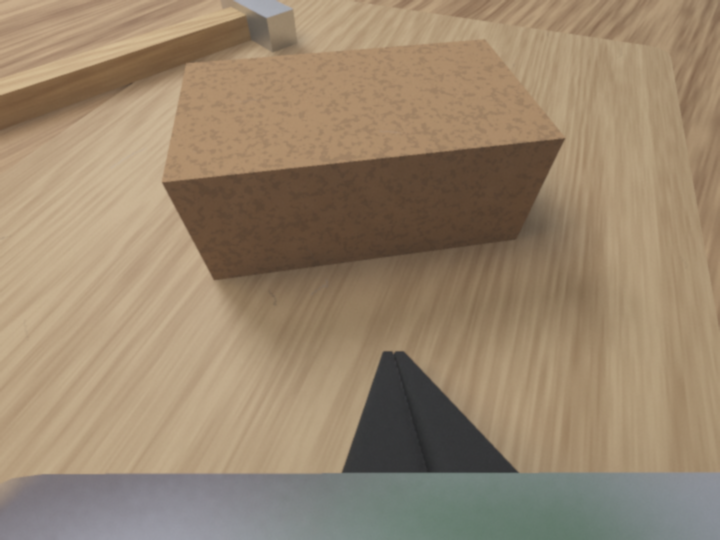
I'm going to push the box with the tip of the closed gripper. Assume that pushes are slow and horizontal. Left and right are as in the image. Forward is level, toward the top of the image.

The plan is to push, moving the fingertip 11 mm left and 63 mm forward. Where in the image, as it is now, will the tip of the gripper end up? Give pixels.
[357, 219]

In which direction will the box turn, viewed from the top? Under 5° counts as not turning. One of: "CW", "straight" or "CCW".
straight
